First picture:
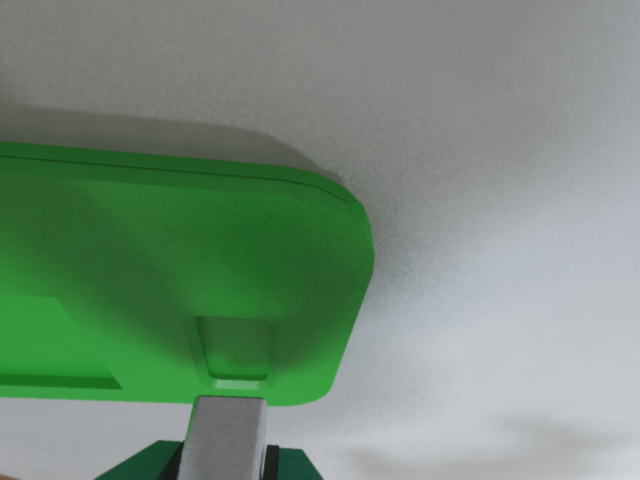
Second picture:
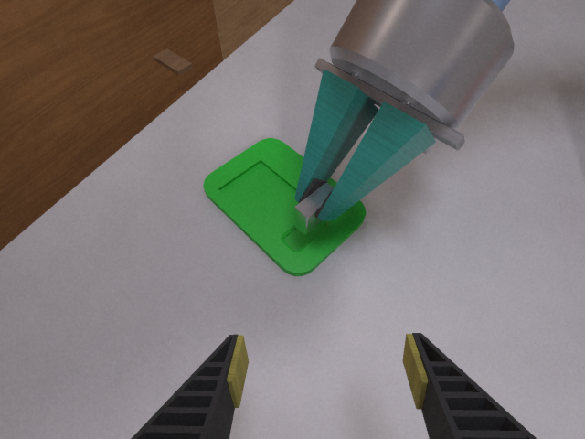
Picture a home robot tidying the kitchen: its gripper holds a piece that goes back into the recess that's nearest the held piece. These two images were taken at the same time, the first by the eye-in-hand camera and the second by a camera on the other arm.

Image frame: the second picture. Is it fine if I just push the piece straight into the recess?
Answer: No. Shift the piece 0.0049 m left and 0.0023 m towards the camera. Then guide it straight in.

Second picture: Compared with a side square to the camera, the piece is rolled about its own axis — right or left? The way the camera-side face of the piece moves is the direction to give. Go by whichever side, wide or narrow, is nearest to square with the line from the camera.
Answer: left

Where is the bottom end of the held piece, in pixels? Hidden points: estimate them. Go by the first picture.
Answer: (235, 426)

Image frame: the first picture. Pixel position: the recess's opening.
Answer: (234, 358)

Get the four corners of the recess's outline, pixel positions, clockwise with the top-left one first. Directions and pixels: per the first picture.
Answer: (191, 320), (268, 324), (266, 387), (209, 385)

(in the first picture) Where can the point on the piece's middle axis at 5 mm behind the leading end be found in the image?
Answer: (230, 456)

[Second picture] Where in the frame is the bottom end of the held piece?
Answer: (314, 217)

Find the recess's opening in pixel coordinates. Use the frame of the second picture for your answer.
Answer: (305, 230)

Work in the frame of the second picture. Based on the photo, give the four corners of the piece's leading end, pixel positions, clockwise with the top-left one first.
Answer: (293, 224), (322, 201), (334, 210), (305, 234)

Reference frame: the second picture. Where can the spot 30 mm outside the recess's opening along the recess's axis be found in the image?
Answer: (307, 206)

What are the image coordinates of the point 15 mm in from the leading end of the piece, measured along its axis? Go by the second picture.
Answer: (316, 204)

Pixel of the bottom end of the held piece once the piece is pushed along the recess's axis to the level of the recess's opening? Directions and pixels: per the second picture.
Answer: (312, 228)

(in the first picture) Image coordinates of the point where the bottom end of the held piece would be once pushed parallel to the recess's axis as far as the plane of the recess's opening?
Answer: (245, 349)
